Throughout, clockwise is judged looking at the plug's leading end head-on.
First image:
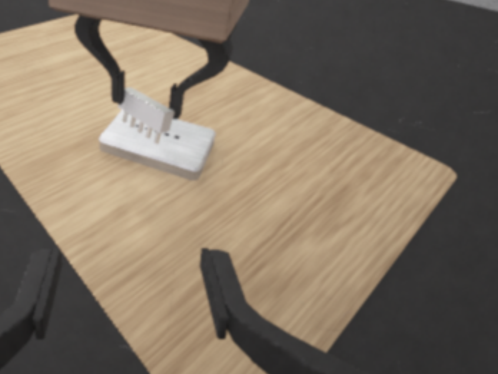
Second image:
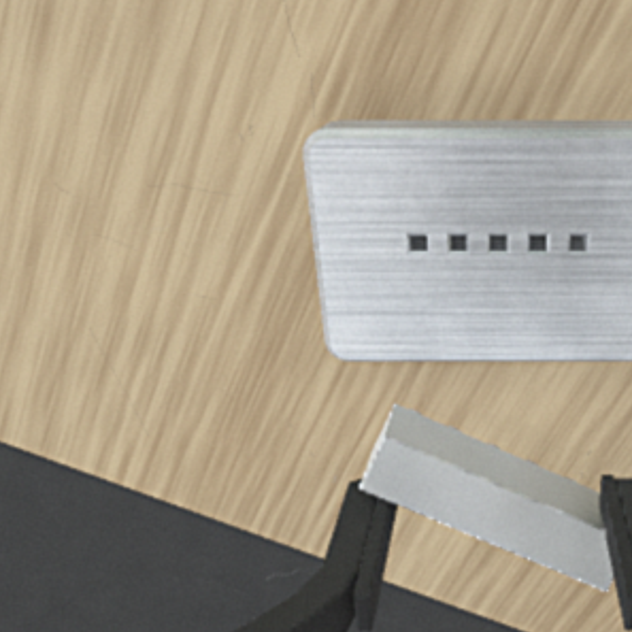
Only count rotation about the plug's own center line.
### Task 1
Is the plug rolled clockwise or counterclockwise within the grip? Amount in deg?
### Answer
counterclockwise, 25°
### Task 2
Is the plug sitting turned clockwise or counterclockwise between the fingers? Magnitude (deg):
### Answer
counterclockwise, 25°
